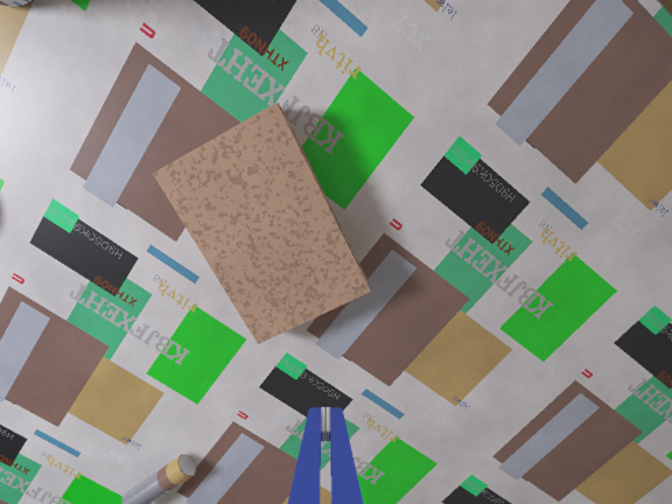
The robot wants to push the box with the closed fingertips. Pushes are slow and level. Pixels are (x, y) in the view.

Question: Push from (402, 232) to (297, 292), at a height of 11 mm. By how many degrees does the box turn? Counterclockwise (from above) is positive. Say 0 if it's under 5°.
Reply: -33
